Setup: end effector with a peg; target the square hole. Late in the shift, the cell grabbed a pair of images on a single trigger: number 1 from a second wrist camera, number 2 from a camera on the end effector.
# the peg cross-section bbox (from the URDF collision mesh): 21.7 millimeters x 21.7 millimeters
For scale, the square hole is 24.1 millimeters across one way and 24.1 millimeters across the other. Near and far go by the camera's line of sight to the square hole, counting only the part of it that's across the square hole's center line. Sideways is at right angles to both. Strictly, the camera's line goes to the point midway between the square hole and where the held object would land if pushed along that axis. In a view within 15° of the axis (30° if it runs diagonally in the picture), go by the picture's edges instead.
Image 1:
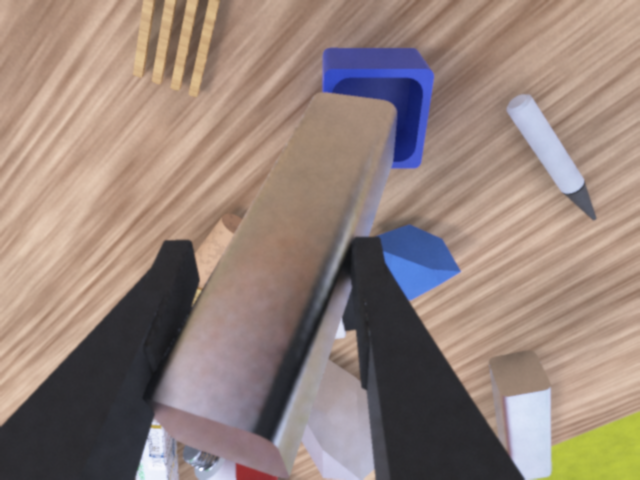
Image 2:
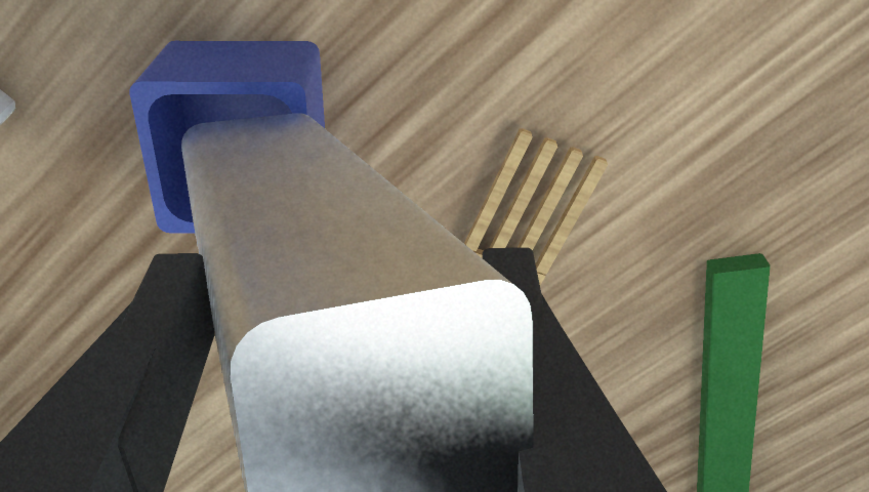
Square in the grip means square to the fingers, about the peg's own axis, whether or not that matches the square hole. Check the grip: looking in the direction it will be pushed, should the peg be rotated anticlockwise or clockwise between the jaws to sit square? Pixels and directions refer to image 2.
It should be rotated clockwise between the jaws.
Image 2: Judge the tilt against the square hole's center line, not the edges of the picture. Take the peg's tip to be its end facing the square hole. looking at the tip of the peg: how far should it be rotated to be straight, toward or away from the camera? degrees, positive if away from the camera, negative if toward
-20.4°
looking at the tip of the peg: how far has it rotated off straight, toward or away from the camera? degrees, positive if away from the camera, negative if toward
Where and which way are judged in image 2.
+20.4°
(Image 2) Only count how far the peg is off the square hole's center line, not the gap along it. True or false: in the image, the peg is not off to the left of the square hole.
True
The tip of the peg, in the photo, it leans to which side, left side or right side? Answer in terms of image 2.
left
